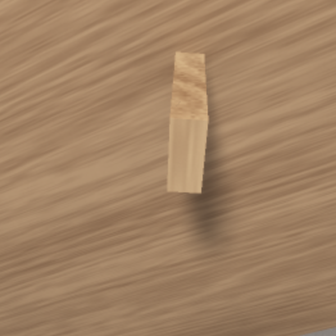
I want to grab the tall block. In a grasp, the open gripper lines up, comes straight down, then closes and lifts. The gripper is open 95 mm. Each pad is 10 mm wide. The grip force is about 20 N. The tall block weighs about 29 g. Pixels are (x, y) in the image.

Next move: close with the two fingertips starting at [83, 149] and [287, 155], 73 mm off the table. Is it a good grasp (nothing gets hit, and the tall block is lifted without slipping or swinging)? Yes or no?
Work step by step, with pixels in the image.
Way in: clear.
The fingers overlap it by 11 mm from their tips.
Width at the pads: 15 mm
Once gripped, the pads press on it head-on.
Weight: about 29 g
Center of mass: [187, 116], 3 mm horizontally from the middle of where it's gripped
The pads can hold that.
Answer: Yes
